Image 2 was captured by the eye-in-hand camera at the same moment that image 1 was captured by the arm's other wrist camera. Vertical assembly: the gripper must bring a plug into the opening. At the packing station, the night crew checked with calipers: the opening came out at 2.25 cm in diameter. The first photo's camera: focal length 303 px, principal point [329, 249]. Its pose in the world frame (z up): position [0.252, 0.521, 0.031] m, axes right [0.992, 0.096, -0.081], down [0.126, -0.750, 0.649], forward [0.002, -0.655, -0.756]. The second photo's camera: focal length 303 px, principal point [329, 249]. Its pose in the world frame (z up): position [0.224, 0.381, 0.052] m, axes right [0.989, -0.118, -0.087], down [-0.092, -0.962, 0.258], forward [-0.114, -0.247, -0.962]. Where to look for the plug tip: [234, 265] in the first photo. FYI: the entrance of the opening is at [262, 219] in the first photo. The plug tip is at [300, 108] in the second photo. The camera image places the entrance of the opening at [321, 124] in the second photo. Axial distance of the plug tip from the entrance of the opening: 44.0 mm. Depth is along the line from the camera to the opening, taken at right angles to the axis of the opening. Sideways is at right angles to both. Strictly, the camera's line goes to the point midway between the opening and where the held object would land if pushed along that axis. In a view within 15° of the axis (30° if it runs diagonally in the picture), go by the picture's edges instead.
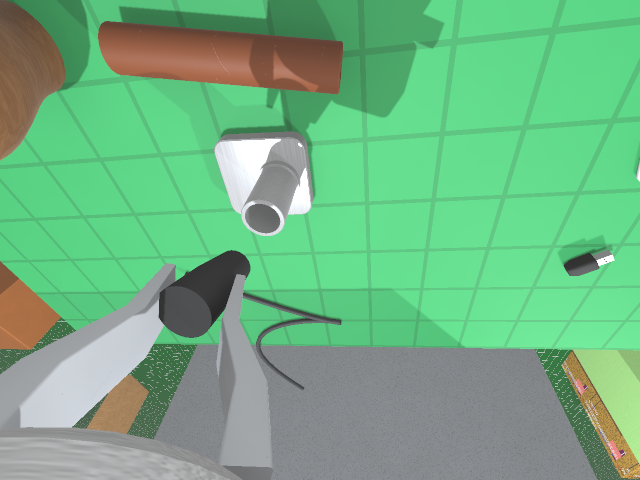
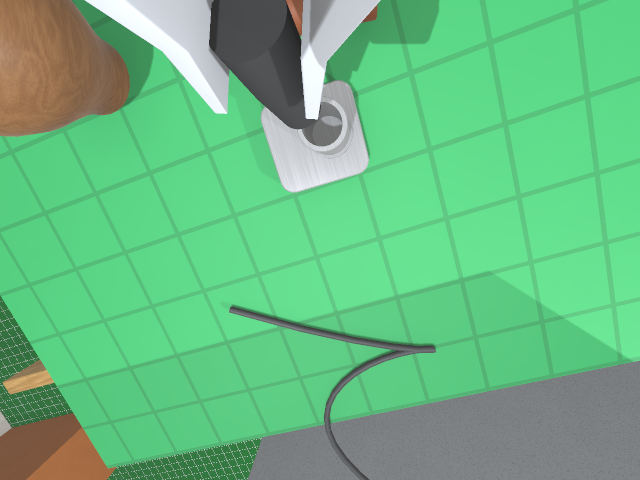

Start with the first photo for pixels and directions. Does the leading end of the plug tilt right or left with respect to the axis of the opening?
Right
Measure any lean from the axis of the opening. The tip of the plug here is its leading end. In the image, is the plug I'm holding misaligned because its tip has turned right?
Yes
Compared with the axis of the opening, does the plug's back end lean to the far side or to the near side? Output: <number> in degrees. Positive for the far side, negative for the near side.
-15
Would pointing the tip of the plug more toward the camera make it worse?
No
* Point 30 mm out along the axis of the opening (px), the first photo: [249, 250]
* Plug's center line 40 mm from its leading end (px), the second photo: [253, 32]
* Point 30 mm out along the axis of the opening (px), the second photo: [314, 115]
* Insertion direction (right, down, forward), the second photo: [0.09, -0.26, 0.96]
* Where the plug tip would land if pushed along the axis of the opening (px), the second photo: [314, 123]
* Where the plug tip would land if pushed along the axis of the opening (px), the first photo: [256, 217]
